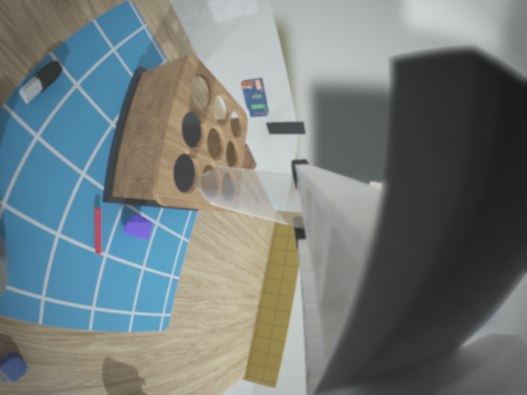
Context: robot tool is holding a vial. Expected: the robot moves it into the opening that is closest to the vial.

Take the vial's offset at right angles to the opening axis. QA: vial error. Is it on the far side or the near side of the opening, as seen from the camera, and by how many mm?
Far side, 4 mm

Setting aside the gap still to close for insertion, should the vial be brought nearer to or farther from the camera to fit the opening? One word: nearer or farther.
nearer

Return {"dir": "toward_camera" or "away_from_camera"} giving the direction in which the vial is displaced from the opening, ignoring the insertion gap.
{"dir": "away_from_camera"}

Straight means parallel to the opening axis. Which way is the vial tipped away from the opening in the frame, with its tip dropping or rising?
rising

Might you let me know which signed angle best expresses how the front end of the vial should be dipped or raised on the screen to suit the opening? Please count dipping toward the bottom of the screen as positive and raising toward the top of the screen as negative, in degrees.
+5.4°

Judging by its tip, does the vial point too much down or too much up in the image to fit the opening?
up

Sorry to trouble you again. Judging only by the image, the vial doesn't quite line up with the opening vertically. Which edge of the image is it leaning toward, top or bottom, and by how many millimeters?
Bottom, 7 mm

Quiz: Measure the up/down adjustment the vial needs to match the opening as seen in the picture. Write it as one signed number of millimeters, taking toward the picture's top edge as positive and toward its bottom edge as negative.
+7 mm

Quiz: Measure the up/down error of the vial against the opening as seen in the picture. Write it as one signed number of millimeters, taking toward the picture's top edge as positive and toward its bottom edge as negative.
-7 mm

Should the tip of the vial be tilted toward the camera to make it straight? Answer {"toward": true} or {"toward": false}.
{"toward": true}
